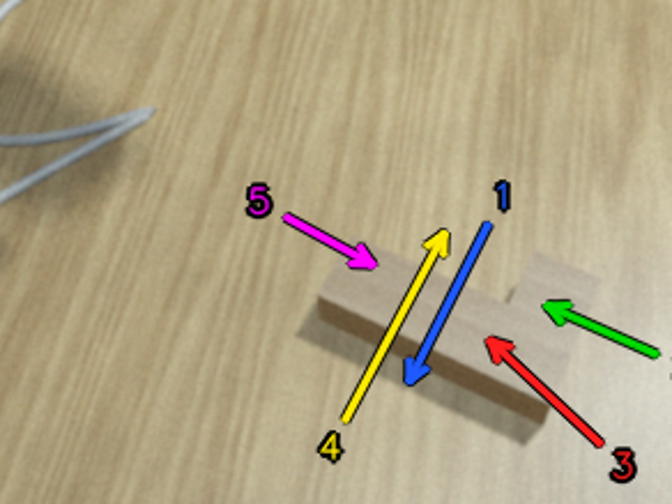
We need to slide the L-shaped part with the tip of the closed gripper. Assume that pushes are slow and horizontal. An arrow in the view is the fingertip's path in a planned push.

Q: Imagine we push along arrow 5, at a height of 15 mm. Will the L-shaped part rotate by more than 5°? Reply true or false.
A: false

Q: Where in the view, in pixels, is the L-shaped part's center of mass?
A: (469, 322)

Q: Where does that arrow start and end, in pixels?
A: From (286, 217) to (372, 264)
